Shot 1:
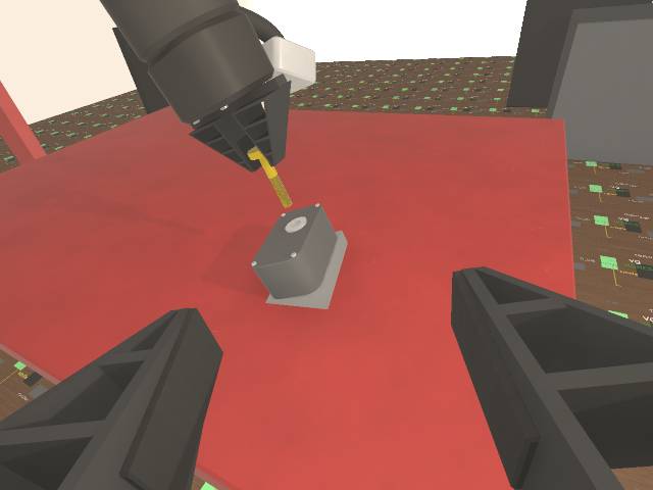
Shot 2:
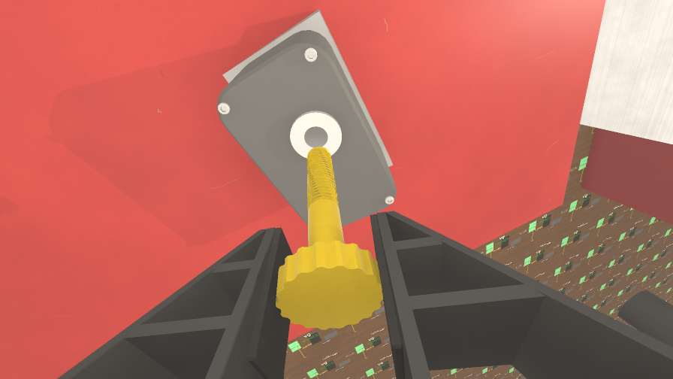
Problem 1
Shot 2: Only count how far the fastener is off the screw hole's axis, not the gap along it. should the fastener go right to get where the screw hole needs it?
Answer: no
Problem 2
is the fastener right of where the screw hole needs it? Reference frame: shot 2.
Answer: yes
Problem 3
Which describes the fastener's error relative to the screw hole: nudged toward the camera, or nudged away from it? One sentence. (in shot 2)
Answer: It's nudged toward the camera.
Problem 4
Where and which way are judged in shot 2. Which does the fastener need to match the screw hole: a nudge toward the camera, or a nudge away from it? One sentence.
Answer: It needs a nudge away from the camera.
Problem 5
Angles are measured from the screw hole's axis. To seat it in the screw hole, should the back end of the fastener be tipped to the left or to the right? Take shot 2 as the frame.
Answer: left
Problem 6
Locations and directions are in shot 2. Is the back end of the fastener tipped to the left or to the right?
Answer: right
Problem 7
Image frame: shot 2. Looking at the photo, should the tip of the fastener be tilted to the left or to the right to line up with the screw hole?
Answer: To the right.
